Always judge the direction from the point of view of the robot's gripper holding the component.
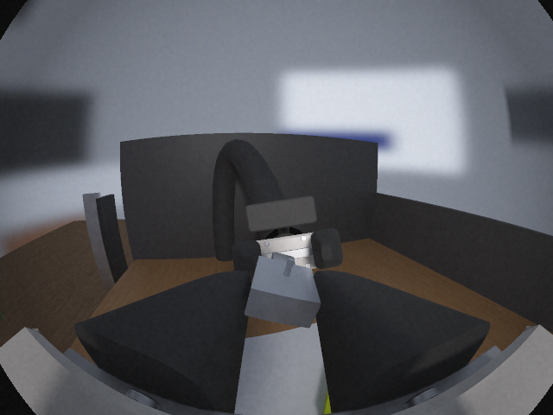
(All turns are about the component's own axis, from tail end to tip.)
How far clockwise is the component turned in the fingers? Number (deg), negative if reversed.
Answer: 16
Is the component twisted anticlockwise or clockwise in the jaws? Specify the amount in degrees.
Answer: 16° clockwise
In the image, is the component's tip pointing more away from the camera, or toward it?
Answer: Away
